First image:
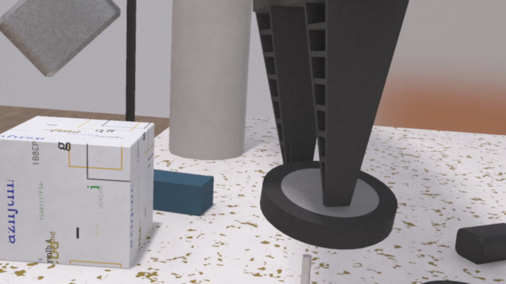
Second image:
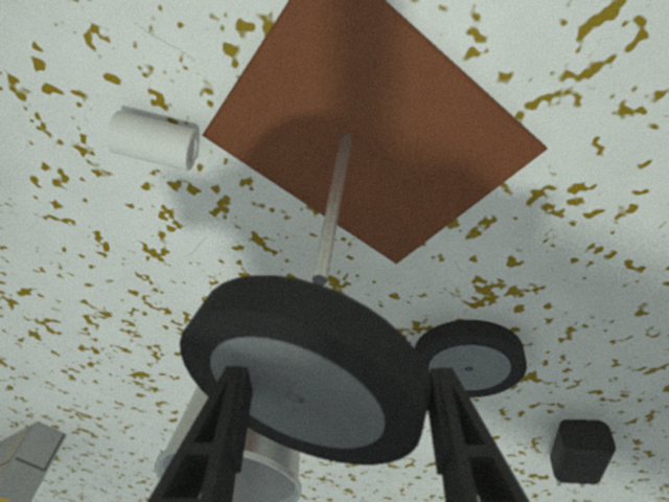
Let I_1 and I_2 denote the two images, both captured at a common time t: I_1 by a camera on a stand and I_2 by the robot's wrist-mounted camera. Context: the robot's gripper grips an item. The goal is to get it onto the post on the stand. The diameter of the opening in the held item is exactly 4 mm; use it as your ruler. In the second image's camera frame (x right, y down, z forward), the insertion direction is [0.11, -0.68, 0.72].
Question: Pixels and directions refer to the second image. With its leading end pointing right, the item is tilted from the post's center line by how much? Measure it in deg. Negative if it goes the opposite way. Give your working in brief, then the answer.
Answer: Leading end at (311, 359)
10 mm back along its center line: (292, 401)
If it were straight, that would be at (303, 403)
The difference has a component of 11.0 px left
At about 5.2 px/mm, that's 11.0 / 5.2 = 2.1 mm
Its rear end leans asin(2.1 / 10) = 12° that way, so its leading end points right
=> 12
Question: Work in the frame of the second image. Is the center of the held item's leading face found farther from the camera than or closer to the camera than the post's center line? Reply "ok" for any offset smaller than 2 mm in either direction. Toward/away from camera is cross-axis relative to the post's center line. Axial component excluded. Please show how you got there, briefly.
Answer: The second image: leading end at (311, 359), post at (319, 280)
The first image: leading end at (325, 212), post at (307, 255)
Let g be the gap along the axis, d the offset away from the second image's camera, and s the offset to the right in the second image
s ≈ 1.3 mm
In the second image it looks 16.3 mm out along the axis: 0.74 g + 0.68 d - 0.01 s = 16.3
In the first image it looks 5.7 mm across the axis (right is positive): 0.97 d - 0.23 s = 5.7
Solving: g = 16.4 mm, d = 6.2 mm
=> Farther
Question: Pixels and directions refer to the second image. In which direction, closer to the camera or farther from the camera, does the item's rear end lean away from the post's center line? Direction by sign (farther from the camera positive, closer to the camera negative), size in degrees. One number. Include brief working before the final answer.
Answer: If it were straight, the item would be seen about 57° from end-on
It's seen about 60° from end-on
Its rear end leans 60 - 57 = 3° farther from the camera, so its leading end points closer to the camera
=> 3
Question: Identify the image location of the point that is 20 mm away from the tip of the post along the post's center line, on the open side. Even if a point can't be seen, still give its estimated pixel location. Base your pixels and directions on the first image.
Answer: (310, 205)
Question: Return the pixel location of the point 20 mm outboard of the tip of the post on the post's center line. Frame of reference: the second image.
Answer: (305, 355)
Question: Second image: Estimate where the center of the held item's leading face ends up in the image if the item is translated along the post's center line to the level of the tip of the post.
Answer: (322, 298)
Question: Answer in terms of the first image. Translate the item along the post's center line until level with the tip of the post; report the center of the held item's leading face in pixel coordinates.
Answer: (322, 254)
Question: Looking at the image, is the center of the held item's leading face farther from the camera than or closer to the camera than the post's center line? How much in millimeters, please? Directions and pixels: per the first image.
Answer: Farther, 2.8 mm
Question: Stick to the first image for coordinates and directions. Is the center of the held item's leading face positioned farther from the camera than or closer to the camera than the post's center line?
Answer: Farther
